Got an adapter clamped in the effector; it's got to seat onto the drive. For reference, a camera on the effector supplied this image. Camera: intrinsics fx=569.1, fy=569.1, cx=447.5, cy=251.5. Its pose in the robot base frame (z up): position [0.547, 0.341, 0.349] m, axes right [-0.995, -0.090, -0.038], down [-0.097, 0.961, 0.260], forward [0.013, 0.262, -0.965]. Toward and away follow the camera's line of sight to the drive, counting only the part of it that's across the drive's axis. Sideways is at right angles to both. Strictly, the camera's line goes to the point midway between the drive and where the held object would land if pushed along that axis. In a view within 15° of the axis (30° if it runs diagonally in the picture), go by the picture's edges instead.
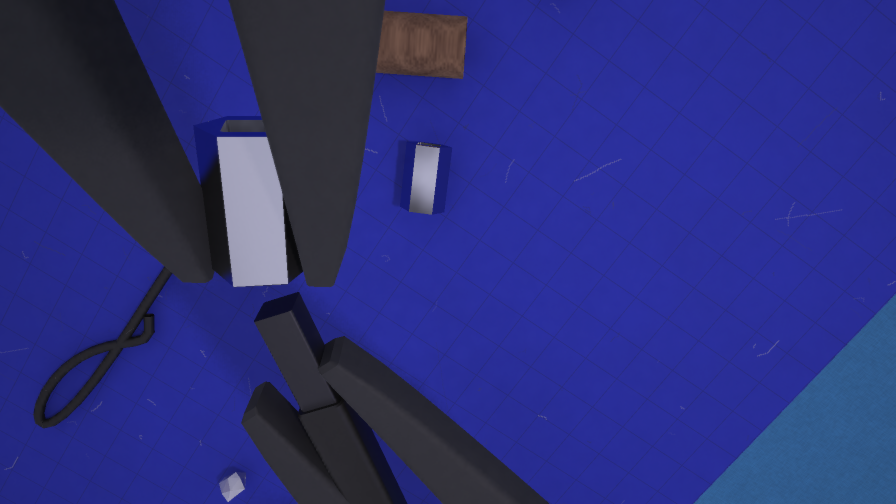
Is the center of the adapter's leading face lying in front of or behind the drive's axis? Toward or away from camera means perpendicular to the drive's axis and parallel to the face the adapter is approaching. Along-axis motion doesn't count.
in front

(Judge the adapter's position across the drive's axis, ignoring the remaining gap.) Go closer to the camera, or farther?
Farther.

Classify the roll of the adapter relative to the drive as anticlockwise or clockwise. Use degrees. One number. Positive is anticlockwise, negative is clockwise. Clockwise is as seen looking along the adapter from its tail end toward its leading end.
11

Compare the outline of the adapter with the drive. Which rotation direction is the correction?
Clockwise

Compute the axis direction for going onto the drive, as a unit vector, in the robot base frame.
[-0.38, 0.91, -0.17]

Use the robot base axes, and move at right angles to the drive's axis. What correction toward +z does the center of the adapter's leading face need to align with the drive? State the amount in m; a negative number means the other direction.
-0.0173

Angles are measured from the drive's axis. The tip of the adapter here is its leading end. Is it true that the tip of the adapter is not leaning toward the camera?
Yes

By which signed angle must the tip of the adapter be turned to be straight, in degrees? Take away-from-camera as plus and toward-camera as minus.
-10°

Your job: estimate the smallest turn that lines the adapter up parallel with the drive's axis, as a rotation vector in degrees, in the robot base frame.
[-1, 3, 21]
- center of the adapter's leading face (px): (263, 266)
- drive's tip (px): (277, 306)
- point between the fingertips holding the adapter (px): (264, 259)
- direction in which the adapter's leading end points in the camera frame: [-0.06, 0.91, 0.41]
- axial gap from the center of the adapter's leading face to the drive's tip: 0.0201 m
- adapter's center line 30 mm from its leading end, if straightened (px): (211, 163)
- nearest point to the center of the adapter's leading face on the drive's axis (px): (248, 251)
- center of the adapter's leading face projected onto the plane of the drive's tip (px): (294, 327)
